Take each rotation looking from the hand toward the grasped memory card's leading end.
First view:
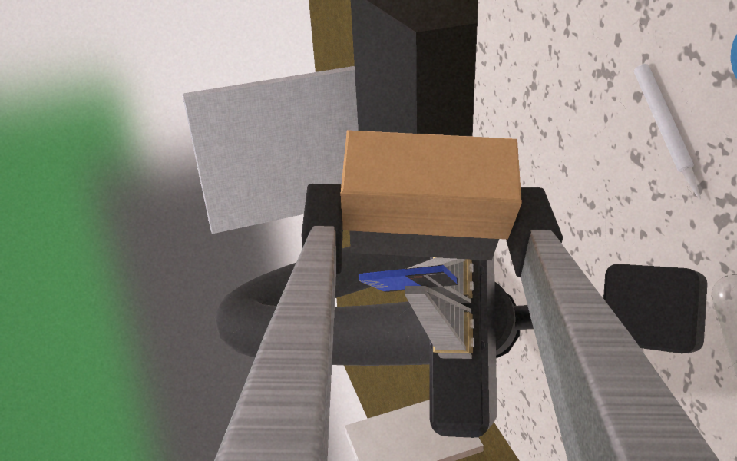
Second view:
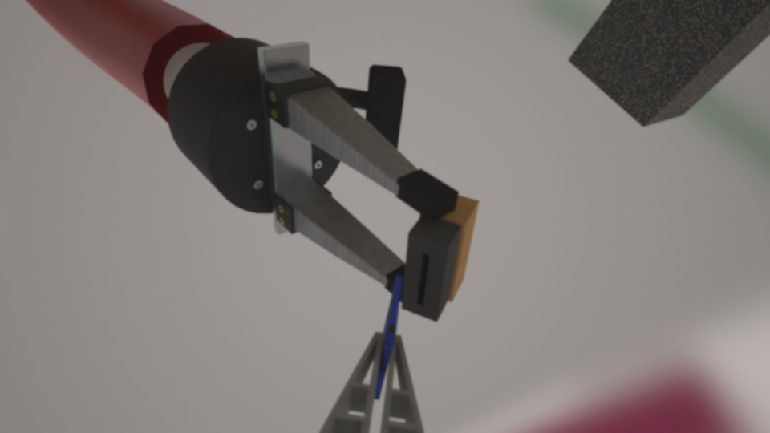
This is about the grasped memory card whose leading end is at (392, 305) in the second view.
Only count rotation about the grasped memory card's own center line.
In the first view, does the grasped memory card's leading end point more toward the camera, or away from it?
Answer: Toward
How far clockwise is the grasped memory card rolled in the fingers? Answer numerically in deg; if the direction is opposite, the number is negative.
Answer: +5
